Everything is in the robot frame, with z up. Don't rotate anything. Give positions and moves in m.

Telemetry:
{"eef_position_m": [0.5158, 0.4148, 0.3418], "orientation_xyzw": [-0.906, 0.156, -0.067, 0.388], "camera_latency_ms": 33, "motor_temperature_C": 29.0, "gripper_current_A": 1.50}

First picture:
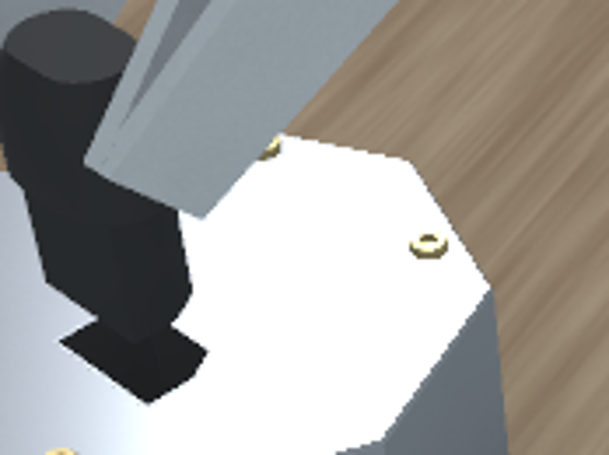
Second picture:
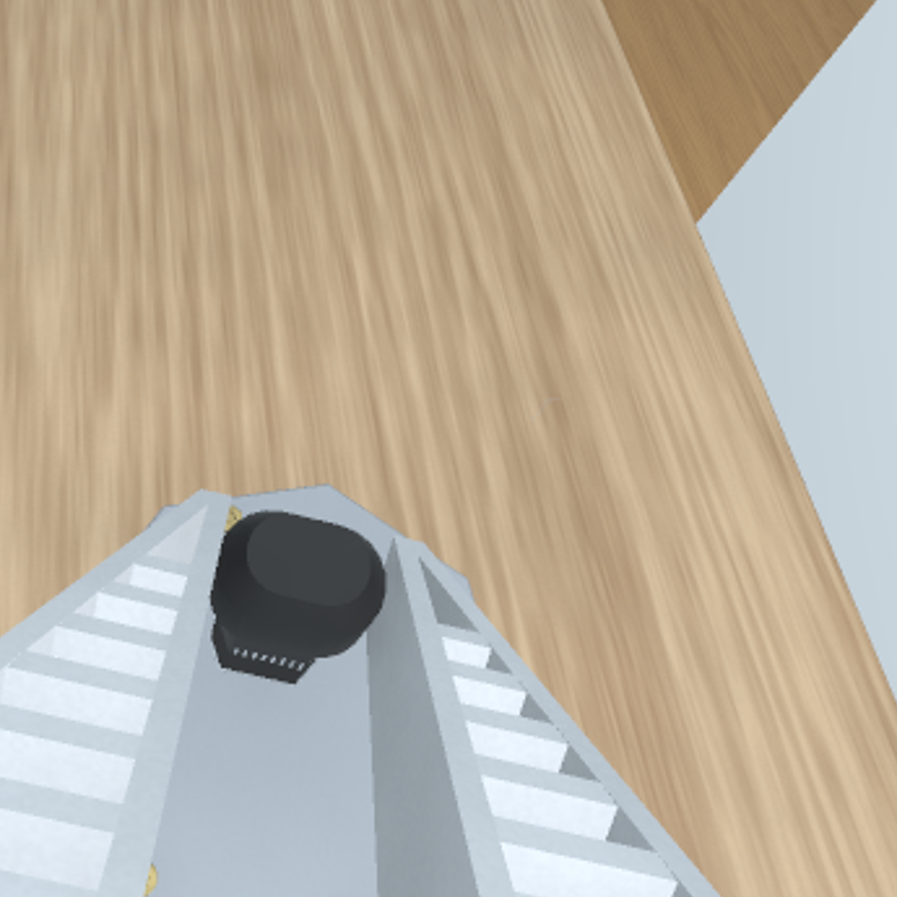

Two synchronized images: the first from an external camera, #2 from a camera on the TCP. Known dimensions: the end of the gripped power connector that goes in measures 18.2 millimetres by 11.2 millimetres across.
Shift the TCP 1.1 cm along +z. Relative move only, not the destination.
[0.0000, 0.0000, 0.0110]
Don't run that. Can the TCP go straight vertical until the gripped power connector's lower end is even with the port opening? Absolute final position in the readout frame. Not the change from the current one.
[0.5158, 0.4148, 0.3329]
